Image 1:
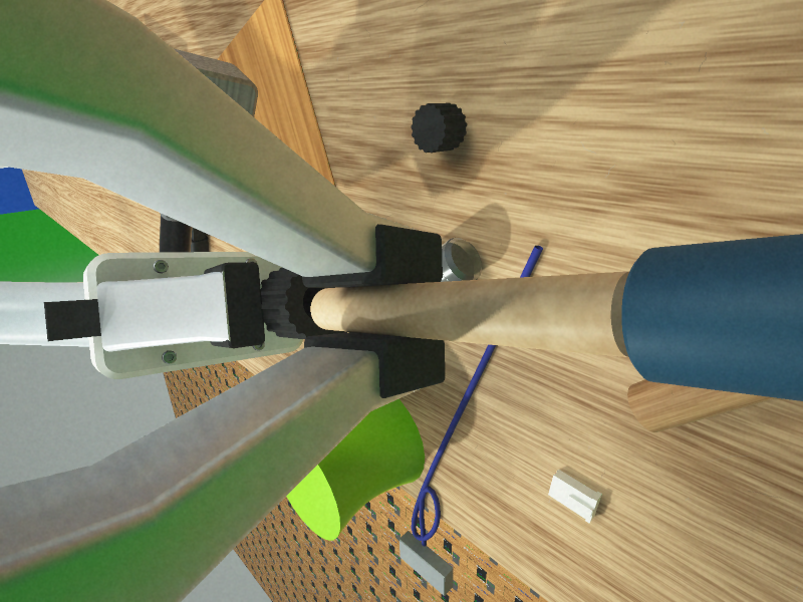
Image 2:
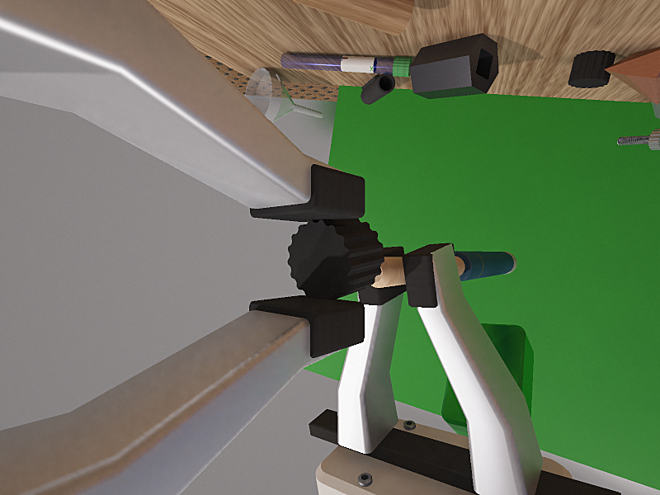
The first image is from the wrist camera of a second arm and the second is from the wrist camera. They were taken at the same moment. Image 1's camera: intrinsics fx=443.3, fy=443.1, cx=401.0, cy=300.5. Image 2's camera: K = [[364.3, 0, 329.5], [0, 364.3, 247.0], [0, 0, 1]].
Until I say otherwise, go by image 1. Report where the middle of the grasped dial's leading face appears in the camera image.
[319, 302]

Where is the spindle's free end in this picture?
[325, 308]

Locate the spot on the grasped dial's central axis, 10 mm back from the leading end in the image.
[296, 302]

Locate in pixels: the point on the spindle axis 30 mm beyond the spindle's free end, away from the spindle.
[270, 307]

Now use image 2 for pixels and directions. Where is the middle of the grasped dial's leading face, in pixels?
[352, 254]

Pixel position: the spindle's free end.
[374, 272]

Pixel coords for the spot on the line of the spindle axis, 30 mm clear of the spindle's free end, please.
[303, 278]

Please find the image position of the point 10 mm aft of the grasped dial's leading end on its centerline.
[328, 259]

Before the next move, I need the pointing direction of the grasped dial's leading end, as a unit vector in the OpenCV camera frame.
[0.62, -0.10, 0.78]

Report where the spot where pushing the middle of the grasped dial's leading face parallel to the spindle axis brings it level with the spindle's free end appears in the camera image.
[377, 254]

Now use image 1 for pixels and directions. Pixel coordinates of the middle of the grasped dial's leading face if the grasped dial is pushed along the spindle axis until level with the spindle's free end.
[346, 301]

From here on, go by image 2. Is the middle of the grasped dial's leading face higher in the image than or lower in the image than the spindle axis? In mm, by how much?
Higher, 5.3 mm

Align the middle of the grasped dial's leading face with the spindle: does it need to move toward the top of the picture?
No

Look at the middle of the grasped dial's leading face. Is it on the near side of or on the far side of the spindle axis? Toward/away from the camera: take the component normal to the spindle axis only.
Near side

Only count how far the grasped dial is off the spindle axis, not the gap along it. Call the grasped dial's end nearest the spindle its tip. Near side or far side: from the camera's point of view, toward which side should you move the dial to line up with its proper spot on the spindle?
Far side

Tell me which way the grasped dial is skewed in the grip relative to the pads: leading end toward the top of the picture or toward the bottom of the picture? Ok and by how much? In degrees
Up, 7°

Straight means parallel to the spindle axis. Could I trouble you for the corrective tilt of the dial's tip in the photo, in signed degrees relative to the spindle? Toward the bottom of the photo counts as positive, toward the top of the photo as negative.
+7°
